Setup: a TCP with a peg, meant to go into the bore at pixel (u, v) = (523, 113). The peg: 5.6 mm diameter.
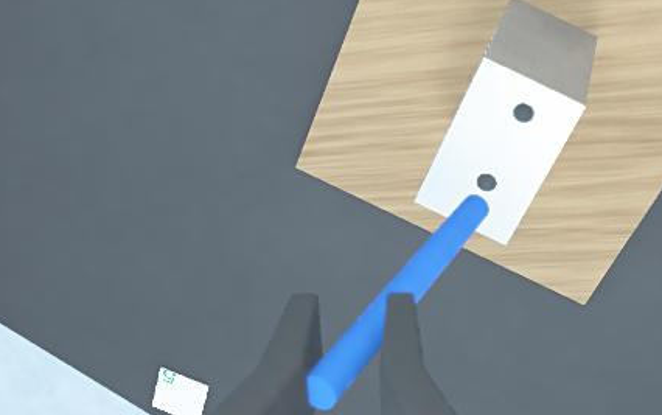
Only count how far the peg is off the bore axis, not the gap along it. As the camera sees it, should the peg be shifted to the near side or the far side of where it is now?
the far side

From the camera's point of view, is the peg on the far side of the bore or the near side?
The near side

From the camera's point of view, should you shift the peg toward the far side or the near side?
The far side

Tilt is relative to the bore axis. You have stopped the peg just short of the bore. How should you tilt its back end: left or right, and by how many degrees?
Right, 12°

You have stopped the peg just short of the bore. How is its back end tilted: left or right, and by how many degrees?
Left, 12°

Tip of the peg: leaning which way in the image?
Right

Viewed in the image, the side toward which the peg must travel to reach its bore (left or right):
Right
